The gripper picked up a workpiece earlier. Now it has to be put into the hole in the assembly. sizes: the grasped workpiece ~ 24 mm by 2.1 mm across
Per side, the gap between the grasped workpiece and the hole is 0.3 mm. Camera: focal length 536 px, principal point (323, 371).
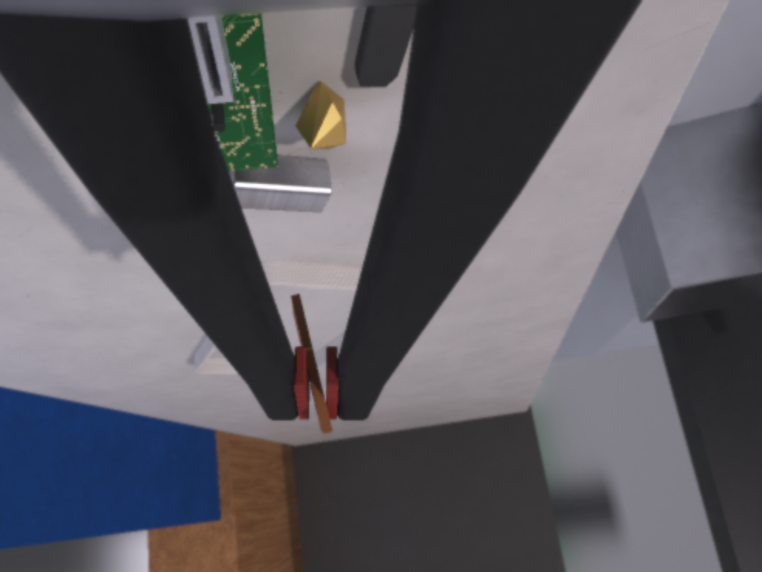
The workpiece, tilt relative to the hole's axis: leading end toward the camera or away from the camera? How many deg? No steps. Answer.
toward, 9°
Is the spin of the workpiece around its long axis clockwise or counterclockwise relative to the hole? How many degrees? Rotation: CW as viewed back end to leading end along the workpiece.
counterclockwise, 1°
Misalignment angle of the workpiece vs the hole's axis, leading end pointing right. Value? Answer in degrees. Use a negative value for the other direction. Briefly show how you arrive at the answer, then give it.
Leading end at (296, 305)
30 mm back along its center line: (324, 423)
If it were straight, that would be at (309, 424)
The difference has a component of 16.9 px right
At about 4.17 px/mm, that's 16.9 / 4.17 = 4.1 mm
Its back end leans asin(4.1 / 30) = 8° that way, so its leading end points left
Answer: -8
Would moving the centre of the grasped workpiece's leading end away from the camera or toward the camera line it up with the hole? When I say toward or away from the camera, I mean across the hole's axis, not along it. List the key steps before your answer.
Leading end at (296, 305), hole at (210, 63)
Gap along the axis ≈ 69.6 mm
Pushed straight in, it lands at (270, 72)
Its miss has a component of 11.0 px away from the camera
Scale that way ≈ 2.91 px/mm
Offset = 11.0 / 2.91 = 3.8 mm
Answer: toward
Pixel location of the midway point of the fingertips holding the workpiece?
(318, 402)
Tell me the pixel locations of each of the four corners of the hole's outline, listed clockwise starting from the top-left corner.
(195, 24), (206, 23), (223, 96), (214, 97)
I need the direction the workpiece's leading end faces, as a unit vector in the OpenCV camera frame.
[-0.23, -0.97, 0.07]
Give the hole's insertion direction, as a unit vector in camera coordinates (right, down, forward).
[-0.11, -0.96, 0.24]
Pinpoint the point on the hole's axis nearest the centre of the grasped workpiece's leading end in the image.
(229, 304)
